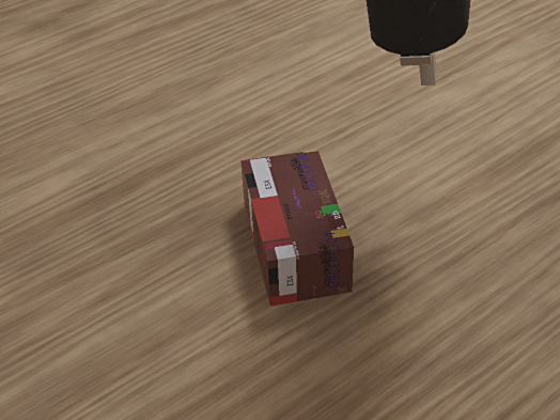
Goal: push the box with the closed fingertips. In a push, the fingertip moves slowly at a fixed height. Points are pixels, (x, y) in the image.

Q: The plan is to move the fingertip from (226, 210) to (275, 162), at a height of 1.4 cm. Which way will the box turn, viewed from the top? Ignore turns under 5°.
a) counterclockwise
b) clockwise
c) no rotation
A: b
